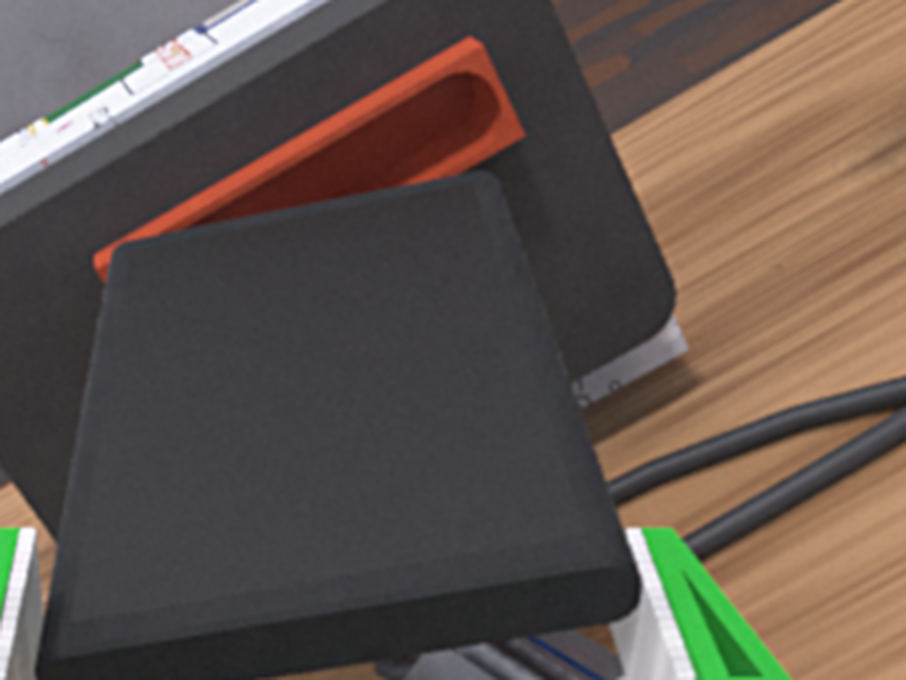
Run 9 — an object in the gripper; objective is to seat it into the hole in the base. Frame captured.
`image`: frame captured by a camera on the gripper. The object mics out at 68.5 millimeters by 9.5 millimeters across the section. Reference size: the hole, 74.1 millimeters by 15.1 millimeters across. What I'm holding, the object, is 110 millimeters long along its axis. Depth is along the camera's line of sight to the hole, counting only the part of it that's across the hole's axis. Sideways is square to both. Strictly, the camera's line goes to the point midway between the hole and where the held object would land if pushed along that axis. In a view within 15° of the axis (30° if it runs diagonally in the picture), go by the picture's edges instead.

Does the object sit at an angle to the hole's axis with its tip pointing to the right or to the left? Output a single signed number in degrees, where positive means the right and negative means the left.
10.5
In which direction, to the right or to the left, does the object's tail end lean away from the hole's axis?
Left
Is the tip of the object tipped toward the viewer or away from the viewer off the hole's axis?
Toward
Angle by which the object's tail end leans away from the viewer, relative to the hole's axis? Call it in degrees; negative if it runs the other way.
3.1
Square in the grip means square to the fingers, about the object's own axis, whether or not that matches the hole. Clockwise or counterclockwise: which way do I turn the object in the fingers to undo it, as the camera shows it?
clockwise
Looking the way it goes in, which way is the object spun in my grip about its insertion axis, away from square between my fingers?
Counterclockwise
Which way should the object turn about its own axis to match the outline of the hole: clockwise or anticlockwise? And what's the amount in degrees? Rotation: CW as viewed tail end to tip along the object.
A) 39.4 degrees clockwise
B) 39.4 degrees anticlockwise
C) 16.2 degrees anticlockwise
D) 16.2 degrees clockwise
C
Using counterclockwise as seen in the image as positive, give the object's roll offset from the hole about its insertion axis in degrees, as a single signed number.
-16.2
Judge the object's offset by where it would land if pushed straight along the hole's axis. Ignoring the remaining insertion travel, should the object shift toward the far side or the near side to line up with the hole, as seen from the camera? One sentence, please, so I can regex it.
It should shift toward the near side.
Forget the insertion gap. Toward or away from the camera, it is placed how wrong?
Too far away from the camera
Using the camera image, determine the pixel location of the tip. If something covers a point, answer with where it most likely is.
(303, 229)
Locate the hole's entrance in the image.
(310, 202)
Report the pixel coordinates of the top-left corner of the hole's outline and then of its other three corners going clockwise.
(108, 271), (477, 57), (513, 132), (151, 340)
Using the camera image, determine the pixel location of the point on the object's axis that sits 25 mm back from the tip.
(308, 294)
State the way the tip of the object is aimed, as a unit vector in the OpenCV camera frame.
[0.00, -0.54, 0.84]
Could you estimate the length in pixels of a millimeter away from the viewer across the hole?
5.4
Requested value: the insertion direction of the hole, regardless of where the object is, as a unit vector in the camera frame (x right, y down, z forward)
[-0.13, -0.41, 0.90]
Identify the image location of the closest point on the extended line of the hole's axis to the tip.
(315, 211)
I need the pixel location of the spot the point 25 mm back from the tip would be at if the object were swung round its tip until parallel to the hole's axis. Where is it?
(329, 274)
